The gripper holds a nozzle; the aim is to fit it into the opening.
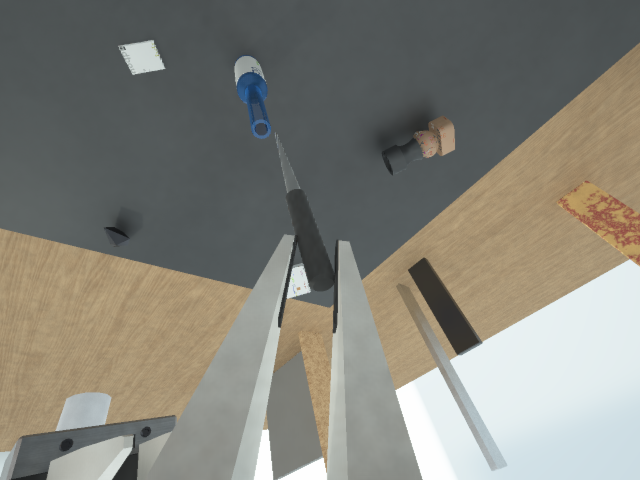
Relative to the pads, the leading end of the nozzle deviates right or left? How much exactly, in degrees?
18° left
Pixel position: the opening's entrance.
[261, 129]
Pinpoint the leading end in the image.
[275, 133]
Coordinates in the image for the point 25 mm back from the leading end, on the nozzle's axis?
[283, 157]
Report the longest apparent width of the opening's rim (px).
13
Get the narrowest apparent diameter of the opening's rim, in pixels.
13
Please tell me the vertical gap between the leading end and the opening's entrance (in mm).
8
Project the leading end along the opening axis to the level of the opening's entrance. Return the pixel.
[273, 126]
